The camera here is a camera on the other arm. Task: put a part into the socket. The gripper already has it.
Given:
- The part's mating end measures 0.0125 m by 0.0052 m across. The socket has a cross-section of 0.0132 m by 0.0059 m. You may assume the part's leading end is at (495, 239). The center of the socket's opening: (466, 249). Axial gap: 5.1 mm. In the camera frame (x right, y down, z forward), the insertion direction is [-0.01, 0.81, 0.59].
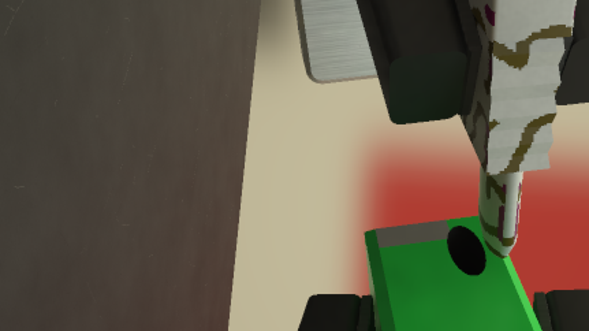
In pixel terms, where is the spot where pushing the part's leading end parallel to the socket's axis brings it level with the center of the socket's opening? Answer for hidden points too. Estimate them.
(494, 264)
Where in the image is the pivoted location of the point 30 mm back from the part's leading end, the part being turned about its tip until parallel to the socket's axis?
(505, 61)
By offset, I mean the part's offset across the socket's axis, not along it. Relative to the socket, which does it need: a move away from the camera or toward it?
away
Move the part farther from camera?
Yes
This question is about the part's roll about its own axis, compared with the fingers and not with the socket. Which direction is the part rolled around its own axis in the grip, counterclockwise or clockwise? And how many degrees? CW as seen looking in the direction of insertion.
0°
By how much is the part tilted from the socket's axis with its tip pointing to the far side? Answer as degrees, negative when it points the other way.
2
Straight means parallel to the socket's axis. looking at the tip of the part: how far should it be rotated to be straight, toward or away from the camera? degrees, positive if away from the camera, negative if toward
-2°
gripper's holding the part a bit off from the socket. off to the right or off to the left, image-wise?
to the right
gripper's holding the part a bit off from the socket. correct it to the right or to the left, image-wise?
to the left
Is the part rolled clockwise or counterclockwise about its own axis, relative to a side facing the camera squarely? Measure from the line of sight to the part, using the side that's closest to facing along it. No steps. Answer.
counterclockwise
